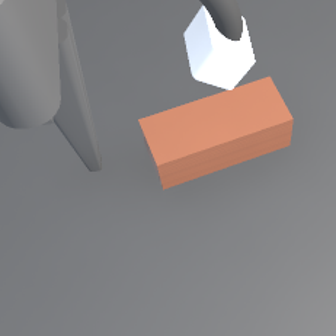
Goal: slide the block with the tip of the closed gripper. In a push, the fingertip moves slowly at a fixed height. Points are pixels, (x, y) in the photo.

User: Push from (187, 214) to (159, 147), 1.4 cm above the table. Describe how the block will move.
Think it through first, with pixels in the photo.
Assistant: In the photo, it goes mostly up.
The center of mass is at (216, 133).
The push's line passes left of the center of mass.
Pushing up, left of the center of mass, turns it clockwise.
Answer: It slides, and turns clockwise by about 25° (seen from above).
